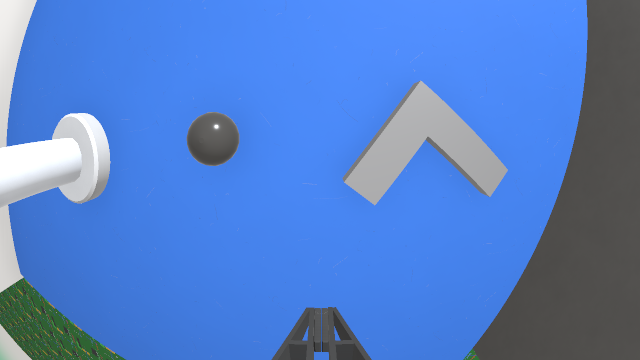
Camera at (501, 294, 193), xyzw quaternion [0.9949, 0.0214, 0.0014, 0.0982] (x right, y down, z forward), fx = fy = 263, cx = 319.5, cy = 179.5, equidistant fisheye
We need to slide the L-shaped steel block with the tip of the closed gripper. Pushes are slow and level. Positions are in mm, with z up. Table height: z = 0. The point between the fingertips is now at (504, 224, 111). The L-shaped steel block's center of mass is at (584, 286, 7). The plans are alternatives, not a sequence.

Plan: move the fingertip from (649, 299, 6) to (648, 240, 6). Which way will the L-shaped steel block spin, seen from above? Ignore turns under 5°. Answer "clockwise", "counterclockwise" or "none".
clockwise

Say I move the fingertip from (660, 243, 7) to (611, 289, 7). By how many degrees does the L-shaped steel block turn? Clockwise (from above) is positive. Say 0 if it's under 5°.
-14

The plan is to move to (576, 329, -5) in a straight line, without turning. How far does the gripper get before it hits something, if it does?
About 144 mm

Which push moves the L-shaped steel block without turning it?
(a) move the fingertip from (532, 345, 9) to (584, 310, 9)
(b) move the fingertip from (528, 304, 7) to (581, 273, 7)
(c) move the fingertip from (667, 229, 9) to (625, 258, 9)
(c)

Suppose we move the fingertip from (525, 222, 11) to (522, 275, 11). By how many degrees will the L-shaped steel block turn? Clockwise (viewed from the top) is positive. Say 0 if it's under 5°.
16

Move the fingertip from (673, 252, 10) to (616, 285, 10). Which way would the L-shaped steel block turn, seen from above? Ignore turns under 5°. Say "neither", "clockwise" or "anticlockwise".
anticlockwise

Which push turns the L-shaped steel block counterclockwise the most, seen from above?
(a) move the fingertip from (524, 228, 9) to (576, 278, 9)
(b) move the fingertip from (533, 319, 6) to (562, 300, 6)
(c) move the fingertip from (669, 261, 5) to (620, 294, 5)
(c)

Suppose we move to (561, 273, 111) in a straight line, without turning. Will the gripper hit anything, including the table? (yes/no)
no

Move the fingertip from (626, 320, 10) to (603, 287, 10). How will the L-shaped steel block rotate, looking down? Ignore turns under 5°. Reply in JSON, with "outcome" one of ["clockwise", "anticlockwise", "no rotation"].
{"outcome": "clockwise"}

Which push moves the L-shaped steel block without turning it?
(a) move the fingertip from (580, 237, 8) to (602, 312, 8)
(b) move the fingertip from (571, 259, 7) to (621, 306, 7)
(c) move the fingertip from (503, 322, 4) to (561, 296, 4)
(c)

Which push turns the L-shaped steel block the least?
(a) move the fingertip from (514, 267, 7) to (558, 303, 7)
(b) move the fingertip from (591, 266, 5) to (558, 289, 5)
(a)

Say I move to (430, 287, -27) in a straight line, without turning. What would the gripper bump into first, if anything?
The ball
